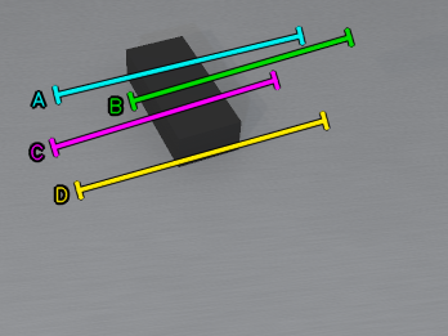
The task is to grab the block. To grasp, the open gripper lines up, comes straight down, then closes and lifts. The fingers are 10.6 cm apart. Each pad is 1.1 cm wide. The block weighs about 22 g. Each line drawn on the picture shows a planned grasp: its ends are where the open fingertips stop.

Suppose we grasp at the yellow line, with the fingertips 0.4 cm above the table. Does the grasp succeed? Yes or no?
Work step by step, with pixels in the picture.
Open fingertips: (79, 190) and (324, 120)
Way in: clear.
The fingers overlap it by 1.2 cm from their tips.
Width at the pads: 2.6 cm
Once gripped, the pads press on it head-on.
Weight: about 22 g
Center of mass: (180, 98), 2.8 cm horizontally from the middle of where it's gripped
The pads can hold that.
Answer: Yes
